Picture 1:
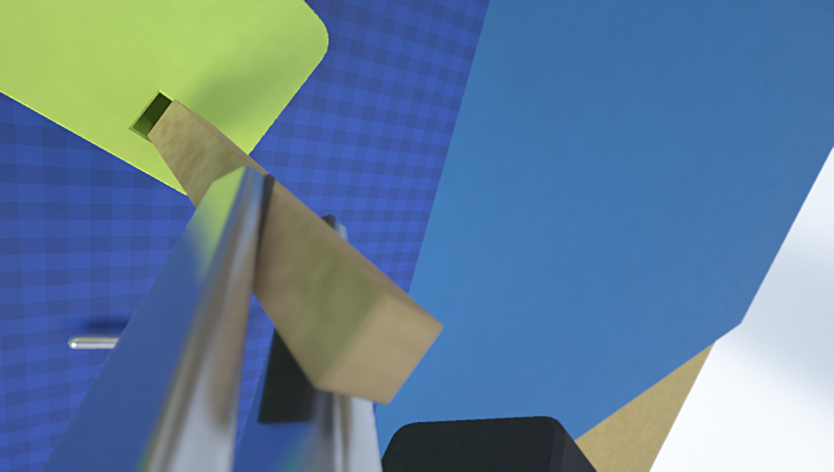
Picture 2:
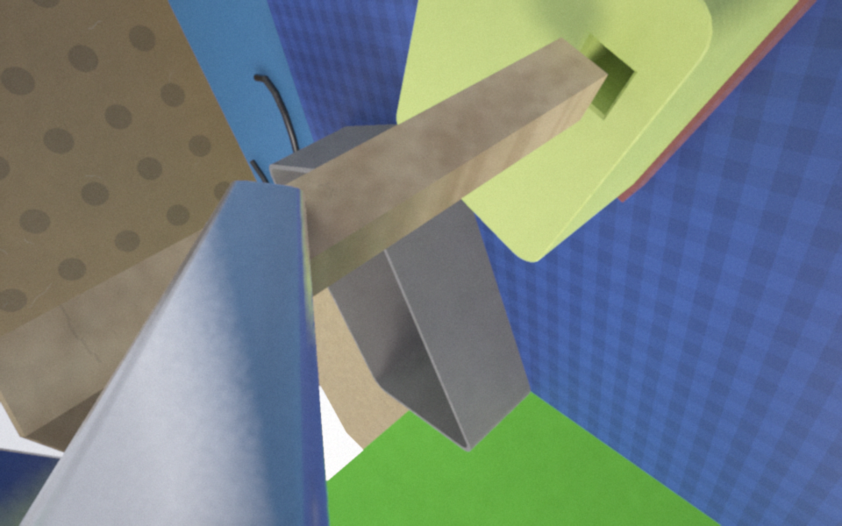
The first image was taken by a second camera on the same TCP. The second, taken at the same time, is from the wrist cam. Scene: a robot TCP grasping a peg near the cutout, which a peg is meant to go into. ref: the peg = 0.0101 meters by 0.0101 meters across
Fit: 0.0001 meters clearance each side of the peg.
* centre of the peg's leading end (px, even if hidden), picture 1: (181, 129)
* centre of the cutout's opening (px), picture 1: (167, 124)
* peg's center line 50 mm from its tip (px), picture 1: (254, 209)
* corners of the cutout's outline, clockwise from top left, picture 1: (160, 92), (200, 120), (174, 153), (132, 128)
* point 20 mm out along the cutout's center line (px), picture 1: (186, 146)
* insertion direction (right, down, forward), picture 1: [-0.58, -0.41, 0.70]
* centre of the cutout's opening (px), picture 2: (595, 76)
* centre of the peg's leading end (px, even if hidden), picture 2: (573, 78)
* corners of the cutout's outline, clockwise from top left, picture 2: (587, 34), (633, 72), (602, 116), (562, 81)
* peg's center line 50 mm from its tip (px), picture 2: (335, 221)
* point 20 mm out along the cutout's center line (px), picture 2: (521, 122)
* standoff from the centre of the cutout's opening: 6.0 mm
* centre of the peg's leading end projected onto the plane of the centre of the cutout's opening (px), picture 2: (594, 66)
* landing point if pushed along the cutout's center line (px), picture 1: (176, 123)
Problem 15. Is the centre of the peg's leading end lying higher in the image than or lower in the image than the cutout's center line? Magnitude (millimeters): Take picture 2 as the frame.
higher, 1.7 mm
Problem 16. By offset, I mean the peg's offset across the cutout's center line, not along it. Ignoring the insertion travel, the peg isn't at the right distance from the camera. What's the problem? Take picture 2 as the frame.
It's too close to the camera.
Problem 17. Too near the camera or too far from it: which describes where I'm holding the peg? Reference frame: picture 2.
Too near the camera.
